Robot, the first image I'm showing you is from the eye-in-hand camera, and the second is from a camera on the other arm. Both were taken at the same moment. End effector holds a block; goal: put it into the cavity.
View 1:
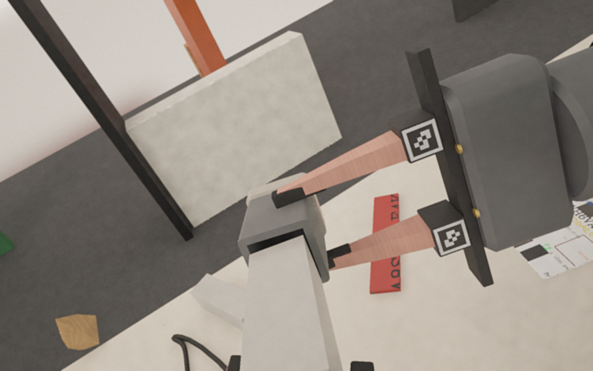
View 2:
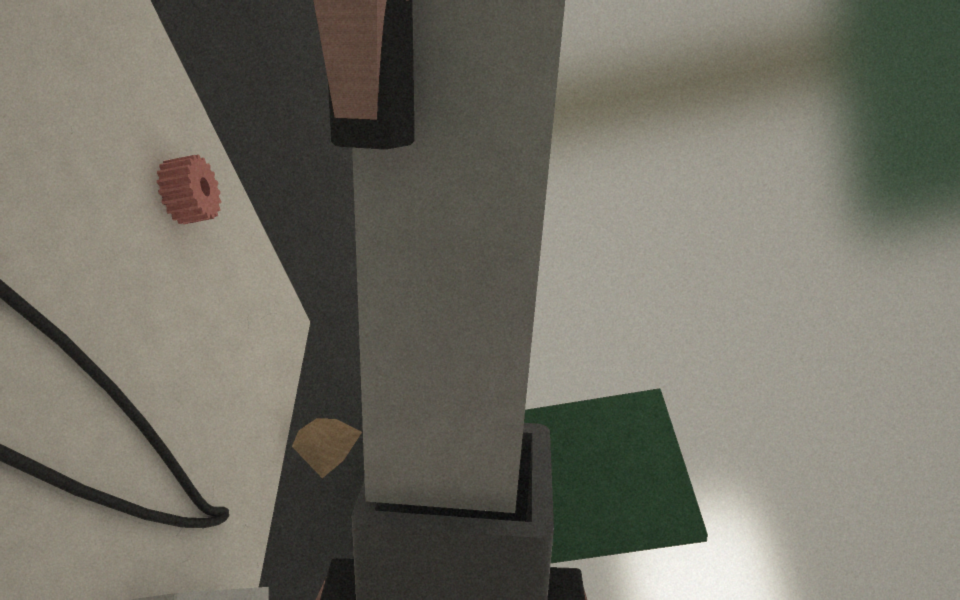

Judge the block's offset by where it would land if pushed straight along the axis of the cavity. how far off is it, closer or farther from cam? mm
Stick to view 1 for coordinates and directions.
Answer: farther, 2 mm
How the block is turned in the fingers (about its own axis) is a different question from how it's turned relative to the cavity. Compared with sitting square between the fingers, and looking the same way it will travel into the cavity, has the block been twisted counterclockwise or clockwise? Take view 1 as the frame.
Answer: counterclockwise
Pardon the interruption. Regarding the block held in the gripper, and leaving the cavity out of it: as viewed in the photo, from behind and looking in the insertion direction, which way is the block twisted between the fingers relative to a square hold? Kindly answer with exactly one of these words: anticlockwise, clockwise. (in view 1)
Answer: anticlockwise
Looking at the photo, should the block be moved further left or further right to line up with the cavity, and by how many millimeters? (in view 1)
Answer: Further left, 1 mm
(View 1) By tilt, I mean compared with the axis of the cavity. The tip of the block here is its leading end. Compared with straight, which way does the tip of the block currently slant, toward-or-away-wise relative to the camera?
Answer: Away from the camera
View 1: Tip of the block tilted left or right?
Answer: Left
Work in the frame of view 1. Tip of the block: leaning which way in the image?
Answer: Left
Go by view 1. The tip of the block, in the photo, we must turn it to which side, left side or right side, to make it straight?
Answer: right
